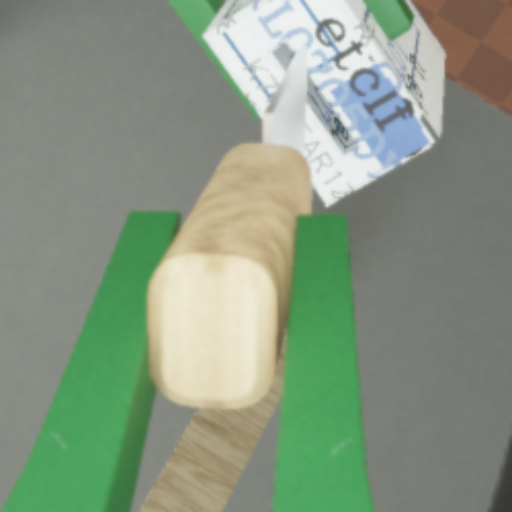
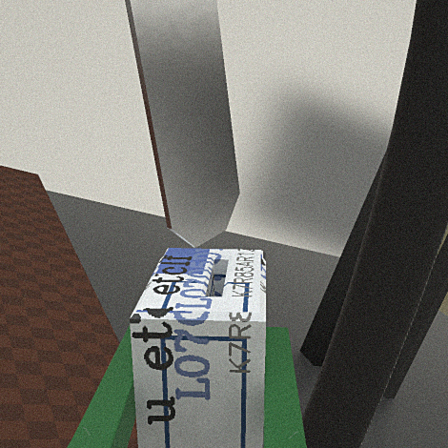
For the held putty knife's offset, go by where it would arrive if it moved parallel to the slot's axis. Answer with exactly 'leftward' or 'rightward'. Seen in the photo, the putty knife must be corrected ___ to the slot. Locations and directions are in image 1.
rightward
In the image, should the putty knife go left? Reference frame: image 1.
No
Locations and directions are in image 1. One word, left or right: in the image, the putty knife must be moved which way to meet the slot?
right
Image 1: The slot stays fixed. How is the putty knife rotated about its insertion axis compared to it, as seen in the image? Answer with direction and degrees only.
clockwise 35.0 degrees
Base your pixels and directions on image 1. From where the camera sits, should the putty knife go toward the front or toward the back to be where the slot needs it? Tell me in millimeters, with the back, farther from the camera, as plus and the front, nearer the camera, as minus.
+3.6 mm
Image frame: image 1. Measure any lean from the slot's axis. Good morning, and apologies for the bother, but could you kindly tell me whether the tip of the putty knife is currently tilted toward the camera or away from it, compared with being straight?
Away
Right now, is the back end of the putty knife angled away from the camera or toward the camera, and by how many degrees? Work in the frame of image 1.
Toward the camera, 9.0 degrees
